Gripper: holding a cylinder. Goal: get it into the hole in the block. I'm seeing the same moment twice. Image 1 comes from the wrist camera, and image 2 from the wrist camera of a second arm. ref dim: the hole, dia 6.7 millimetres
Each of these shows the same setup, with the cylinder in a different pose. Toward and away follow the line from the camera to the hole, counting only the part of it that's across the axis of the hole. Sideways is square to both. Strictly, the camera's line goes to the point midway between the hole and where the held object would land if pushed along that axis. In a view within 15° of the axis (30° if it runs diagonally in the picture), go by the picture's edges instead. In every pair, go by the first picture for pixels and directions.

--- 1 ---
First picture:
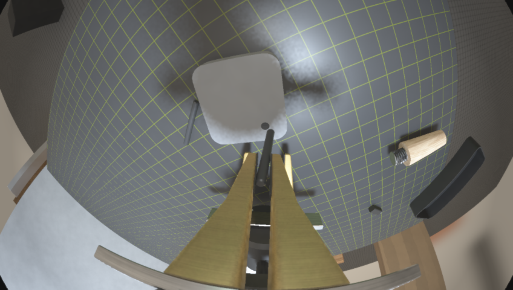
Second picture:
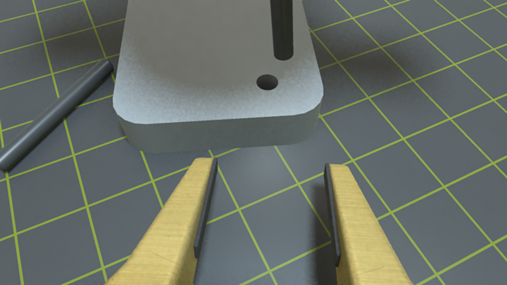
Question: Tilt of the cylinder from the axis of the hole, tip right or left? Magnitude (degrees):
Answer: Right, 6°
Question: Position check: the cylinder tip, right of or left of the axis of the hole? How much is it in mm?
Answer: Right, 4.2 mm
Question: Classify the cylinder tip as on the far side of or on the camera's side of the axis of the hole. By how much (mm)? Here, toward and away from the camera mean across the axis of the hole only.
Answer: Camera's side, 1.3 mm
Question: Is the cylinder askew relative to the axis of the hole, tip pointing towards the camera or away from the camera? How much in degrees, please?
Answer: 0°
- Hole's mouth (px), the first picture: [265, 126]
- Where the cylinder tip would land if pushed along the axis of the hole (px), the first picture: [270, 124]

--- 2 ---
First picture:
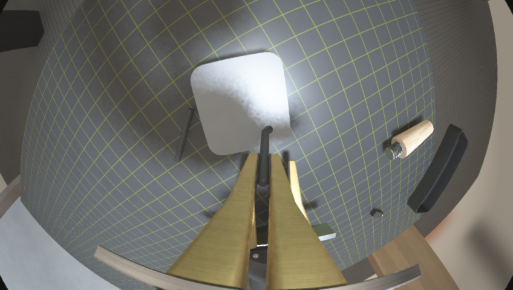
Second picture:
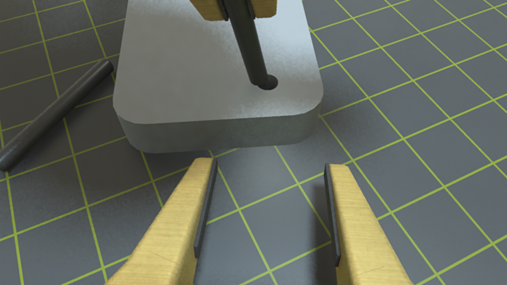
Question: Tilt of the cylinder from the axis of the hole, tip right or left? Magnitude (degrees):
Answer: Right, 13°
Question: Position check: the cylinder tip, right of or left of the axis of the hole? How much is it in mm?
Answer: Left, 2.5 mm
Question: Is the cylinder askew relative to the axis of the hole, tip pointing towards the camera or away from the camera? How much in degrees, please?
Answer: Towards, 7°
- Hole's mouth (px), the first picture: [268, 129]
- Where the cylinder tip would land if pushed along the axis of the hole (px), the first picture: [265, 130]
